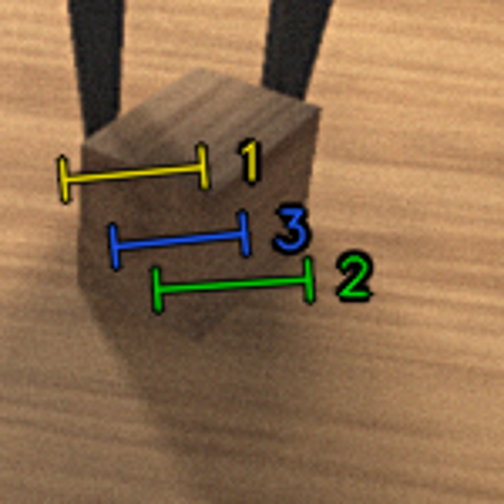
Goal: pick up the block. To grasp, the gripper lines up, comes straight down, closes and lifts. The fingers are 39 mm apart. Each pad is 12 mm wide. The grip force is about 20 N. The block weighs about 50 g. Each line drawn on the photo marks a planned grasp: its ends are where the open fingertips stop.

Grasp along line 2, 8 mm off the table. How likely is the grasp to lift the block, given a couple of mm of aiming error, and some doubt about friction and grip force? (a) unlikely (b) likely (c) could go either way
a
